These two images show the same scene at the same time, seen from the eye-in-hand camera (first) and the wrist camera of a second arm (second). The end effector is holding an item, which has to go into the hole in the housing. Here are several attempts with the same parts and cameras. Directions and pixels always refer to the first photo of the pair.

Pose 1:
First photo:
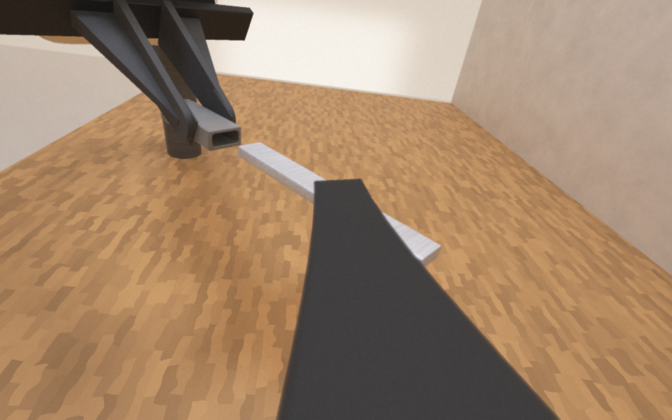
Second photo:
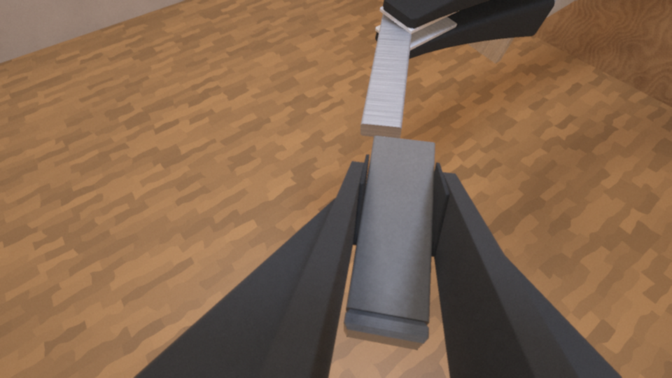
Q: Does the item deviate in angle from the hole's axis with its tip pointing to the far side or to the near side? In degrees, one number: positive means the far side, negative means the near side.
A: -1
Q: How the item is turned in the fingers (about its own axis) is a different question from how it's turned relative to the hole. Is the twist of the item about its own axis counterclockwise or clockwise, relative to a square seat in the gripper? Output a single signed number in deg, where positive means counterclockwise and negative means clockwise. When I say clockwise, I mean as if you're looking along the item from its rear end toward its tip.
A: -10
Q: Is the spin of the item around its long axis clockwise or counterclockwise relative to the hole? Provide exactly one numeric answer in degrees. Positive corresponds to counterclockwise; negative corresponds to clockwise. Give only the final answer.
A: -1
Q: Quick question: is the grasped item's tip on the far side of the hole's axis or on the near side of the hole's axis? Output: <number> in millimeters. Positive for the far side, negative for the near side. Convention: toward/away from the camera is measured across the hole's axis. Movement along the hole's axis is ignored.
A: 7.3
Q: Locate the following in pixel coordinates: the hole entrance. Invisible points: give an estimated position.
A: x=225, y=138
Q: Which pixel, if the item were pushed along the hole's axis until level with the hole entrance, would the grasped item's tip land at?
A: x=239, y=143

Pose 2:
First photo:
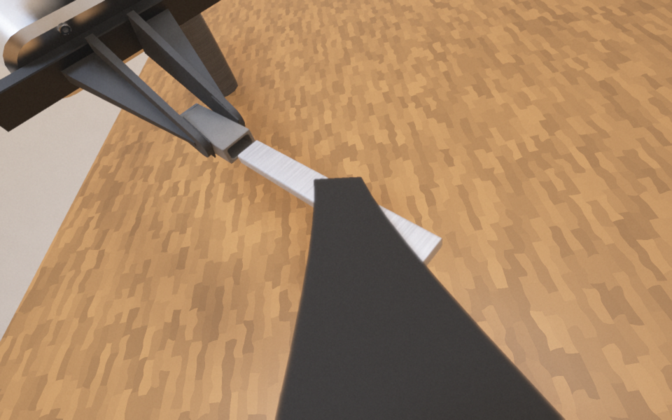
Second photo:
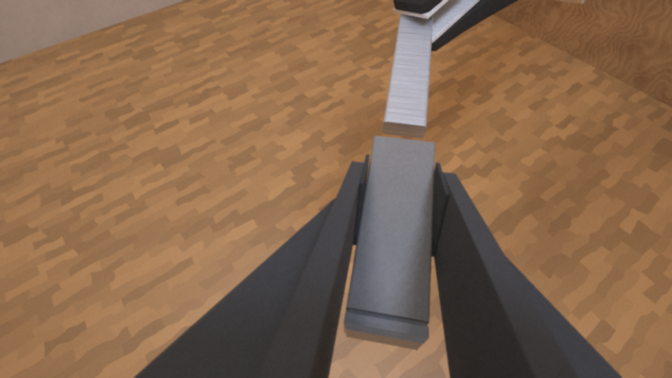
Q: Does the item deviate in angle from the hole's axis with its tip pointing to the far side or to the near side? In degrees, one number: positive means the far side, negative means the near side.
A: 0
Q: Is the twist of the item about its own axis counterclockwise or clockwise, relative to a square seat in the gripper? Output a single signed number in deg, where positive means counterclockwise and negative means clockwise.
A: 20
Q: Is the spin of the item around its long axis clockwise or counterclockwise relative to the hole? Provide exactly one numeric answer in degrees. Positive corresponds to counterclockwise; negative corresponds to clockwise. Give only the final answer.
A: 0
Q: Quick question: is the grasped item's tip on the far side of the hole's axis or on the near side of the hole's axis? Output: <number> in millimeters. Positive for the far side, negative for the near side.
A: 0.1
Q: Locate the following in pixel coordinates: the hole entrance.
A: x=240, y=146
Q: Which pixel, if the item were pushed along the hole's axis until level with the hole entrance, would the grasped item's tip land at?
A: x=240, y=146
